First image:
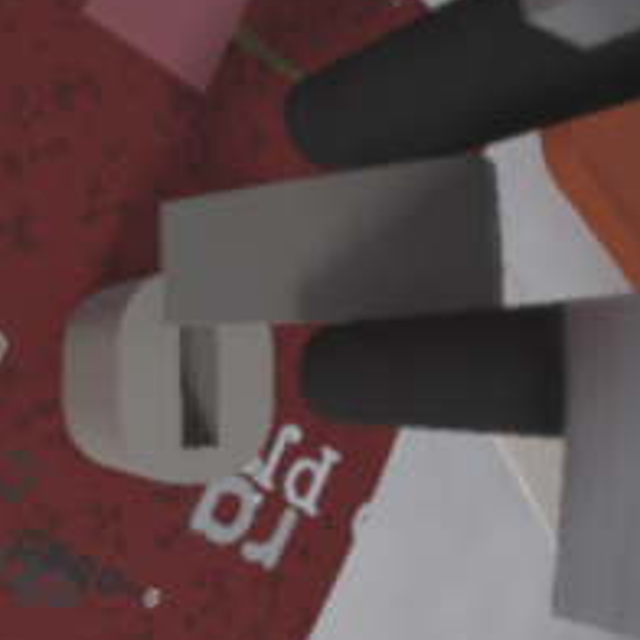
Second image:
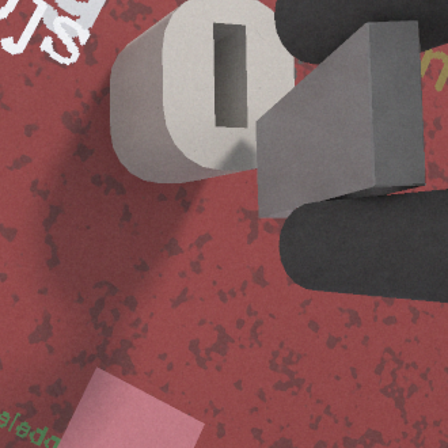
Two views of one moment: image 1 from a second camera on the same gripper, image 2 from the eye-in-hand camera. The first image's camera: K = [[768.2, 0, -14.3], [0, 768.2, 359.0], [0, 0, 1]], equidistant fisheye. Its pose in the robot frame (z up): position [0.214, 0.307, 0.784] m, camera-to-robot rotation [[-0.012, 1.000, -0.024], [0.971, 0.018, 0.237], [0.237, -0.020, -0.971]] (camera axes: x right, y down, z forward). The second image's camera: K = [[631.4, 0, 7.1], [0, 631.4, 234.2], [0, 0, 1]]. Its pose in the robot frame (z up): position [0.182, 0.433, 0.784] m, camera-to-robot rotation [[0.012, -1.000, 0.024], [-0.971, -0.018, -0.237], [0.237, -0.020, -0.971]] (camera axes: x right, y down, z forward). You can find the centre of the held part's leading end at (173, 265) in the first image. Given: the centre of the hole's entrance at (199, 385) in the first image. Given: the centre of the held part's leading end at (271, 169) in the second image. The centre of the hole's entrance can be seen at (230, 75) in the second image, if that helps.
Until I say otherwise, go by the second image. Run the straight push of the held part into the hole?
Not yet. Swing the held part's tail end 8° down in the image and 21° away from the camera, pivoting on its leading end. Move the held part 18.6 mm up in the image. Then guide it straight in.
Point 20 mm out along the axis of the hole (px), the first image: (274, 386)
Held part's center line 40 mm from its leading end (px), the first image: (429, 241)
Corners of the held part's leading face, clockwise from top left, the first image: (159, 203), (182, 208), (185, 326), (162, 325)
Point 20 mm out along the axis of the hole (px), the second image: (305, 41)
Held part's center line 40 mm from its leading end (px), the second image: (363, 120)
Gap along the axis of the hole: 3.3 mm
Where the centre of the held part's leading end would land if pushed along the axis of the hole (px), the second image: (260, 171)
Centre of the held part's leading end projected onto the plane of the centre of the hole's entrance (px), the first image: (162, 268)
